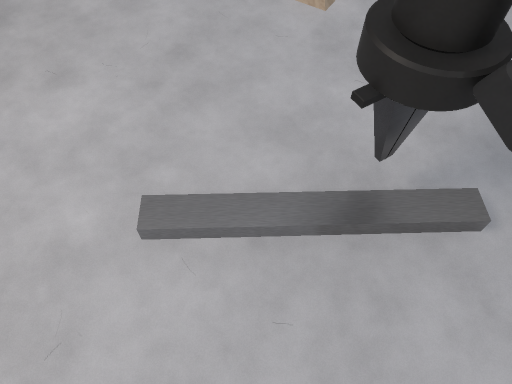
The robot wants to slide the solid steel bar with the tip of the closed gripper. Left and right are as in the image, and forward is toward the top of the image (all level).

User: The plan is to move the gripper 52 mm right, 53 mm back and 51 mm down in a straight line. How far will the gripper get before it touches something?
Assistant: About 46 mm
